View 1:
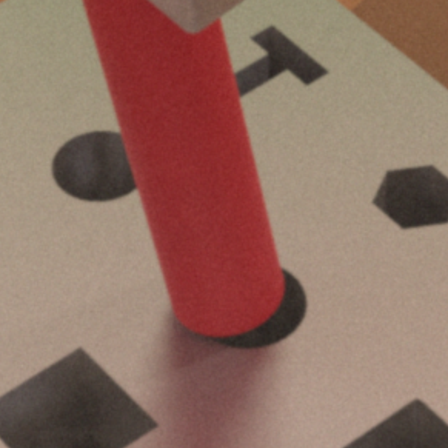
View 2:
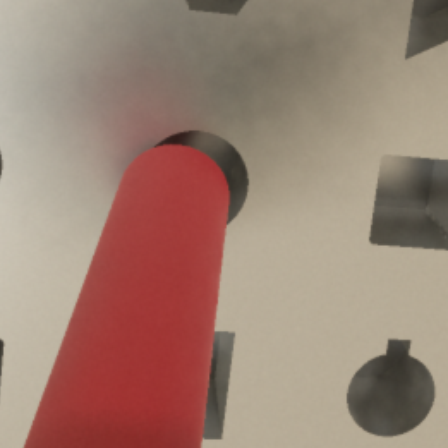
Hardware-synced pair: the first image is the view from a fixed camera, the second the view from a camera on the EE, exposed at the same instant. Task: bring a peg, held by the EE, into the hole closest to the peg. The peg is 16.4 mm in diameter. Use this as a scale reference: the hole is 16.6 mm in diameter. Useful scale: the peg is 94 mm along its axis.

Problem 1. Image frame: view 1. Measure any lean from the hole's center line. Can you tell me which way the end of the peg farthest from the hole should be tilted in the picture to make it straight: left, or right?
Right

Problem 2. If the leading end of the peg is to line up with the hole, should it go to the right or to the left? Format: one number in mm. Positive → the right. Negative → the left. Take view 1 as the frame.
3.0

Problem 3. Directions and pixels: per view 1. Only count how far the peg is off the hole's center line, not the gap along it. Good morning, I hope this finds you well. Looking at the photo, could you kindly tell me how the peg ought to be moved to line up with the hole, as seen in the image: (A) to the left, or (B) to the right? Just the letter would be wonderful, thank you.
B

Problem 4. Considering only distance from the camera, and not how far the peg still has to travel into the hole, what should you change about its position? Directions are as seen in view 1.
Move it closer to the camera

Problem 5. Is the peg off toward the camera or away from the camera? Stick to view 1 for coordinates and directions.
away from the camera

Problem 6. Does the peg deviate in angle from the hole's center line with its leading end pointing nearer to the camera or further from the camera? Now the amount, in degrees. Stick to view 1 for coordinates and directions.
0.9 degrees nearer
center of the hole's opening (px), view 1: (248, 303)
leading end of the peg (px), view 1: (227, 291)
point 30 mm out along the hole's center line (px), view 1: (244, 158)
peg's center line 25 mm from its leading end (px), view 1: (195, 171)
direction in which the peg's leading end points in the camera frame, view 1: [0.17, 0.68, 0.72]
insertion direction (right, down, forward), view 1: [0.02, 0.68, 0.73]
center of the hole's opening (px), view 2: (193, 184)
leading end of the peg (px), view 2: (174, 196)
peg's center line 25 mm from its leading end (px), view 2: (155, 276)
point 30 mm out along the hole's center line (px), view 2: (202, 258)
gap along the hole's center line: 1.4 mm
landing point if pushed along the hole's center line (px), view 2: (173, 193)
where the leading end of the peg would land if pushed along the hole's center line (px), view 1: (227, 298)
